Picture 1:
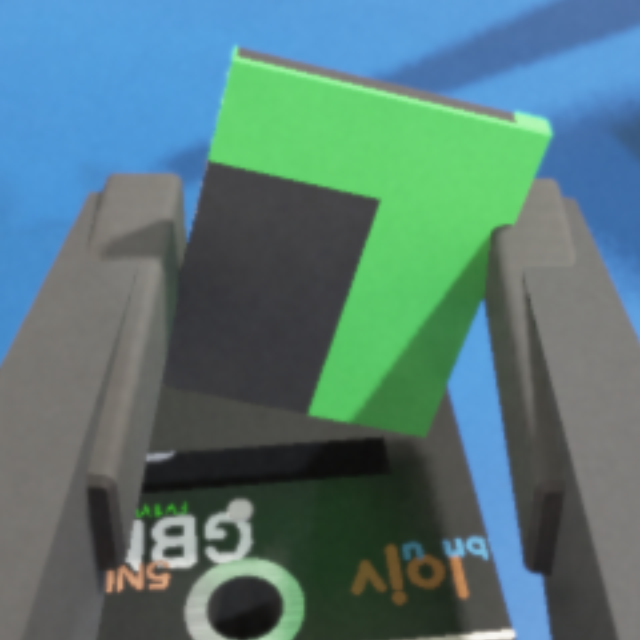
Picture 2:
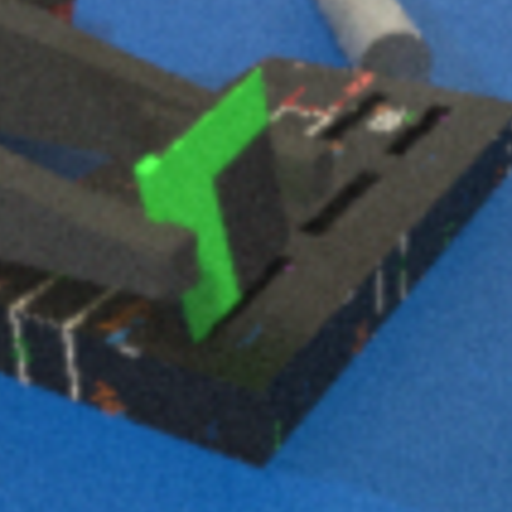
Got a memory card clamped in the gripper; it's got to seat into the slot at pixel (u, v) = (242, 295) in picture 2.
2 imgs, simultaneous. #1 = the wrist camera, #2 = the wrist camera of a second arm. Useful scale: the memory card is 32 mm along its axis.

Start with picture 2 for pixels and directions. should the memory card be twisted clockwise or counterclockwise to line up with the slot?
counterclockwise

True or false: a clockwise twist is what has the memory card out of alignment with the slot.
True

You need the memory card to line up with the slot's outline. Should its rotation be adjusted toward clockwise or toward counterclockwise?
It should be adjusted toward counterclockwise.

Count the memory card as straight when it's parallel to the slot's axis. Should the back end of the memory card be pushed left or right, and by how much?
Right, 8°

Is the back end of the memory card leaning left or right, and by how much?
Left, 8°

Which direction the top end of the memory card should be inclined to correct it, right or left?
It should be inclined to the right.

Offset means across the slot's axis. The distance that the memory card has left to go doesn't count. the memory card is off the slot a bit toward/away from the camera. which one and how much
toward, 5 mm

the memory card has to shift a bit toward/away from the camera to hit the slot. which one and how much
away, 5 mm

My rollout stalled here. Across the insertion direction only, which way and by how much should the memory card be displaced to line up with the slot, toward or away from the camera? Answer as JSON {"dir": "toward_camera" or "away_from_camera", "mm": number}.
{"dir": "away_from_camera", "mm": 5}

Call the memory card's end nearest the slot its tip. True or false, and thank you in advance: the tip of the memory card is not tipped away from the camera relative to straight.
False
